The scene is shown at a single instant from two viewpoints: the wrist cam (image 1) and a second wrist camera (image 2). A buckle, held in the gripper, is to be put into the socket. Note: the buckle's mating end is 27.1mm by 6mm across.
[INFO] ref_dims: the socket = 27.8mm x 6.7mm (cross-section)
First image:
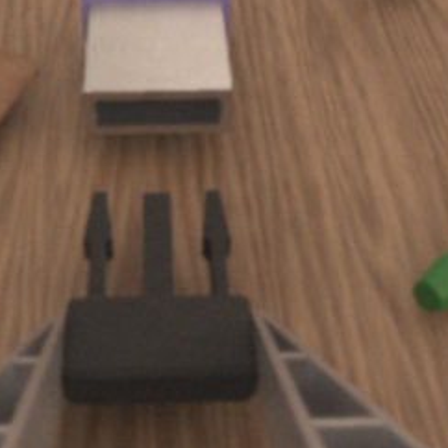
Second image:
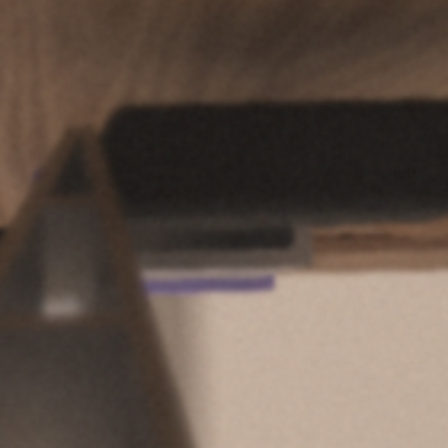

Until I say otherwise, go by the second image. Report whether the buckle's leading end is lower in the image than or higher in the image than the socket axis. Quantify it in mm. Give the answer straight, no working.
0 mm
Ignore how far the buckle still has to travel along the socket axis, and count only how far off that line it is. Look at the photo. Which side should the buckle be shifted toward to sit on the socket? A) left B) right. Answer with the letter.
A
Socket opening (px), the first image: (157, 112)
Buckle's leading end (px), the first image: (156, 202)
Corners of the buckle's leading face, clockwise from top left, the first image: (92, 191), (220, 189), (218, 213), (94, 215)
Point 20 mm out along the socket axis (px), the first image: (159, 170)
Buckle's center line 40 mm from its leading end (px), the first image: (159, 364)
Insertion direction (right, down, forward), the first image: [-0.02, -0.71, 0.70]
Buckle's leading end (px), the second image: (221, 202)
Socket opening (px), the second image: (184, 225)
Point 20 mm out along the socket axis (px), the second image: (204, 213)
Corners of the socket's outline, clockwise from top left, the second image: (74, 201), (292, 196), (294, 249), (75, 254)
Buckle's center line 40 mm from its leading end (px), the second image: (291, 162)
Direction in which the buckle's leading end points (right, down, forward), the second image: [0.00, 0.13, 0.99]
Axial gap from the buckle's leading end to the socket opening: 29 mm
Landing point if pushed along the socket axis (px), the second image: (188, 221)
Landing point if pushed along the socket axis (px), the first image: (154, 114)
